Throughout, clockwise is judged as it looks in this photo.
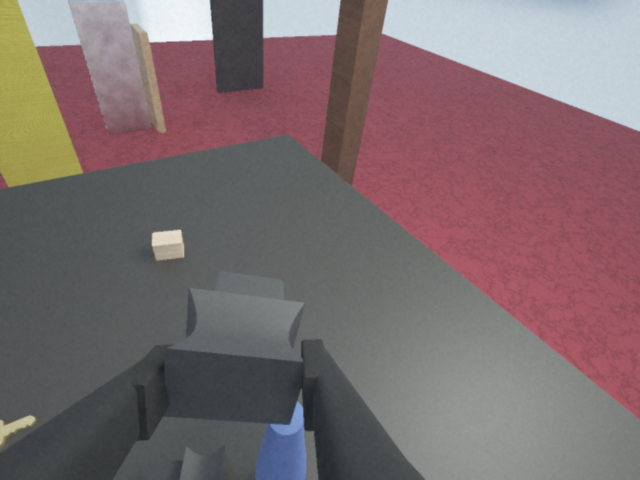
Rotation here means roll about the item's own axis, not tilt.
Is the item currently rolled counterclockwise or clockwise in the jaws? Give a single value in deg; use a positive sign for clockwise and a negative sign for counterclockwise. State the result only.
+11
